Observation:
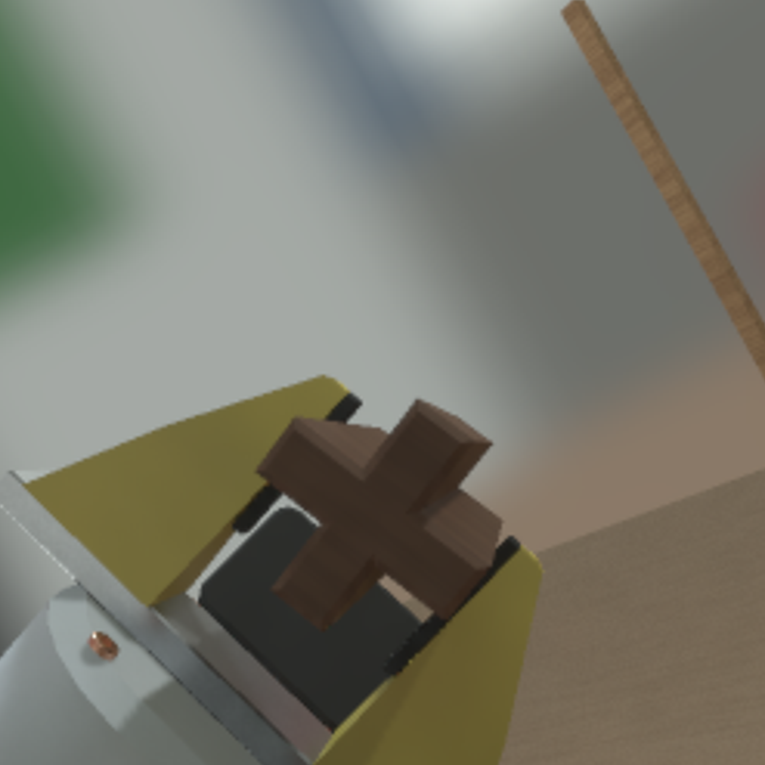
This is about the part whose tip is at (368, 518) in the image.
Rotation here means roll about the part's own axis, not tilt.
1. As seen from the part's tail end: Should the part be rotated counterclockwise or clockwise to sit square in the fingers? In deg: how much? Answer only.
counterclockwise, 5°
